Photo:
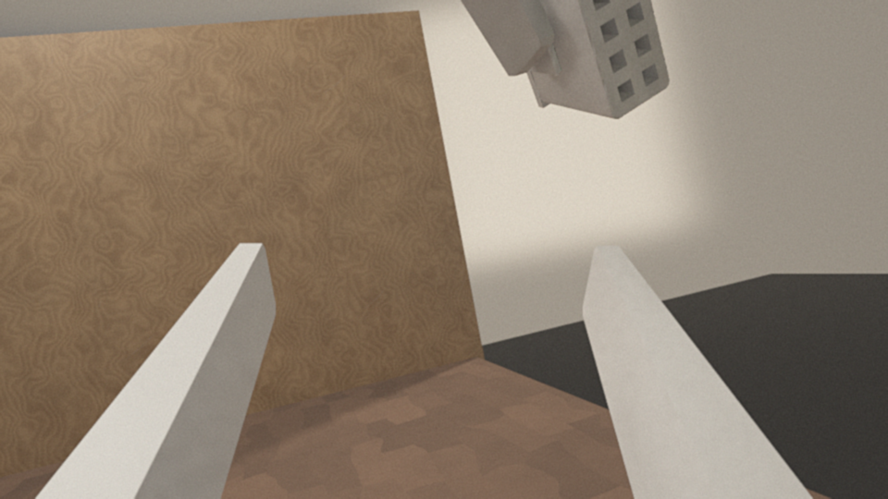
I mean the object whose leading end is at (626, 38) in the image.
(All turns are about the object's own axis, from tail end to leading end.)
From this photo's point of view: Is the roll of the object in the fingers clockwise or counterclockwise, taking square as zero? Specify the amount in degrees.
14.2° counterclockwise
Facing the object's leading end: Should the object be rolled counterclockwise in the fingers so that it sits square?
No
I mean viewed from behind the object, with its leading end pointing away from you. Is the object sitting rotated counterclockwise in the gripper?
No
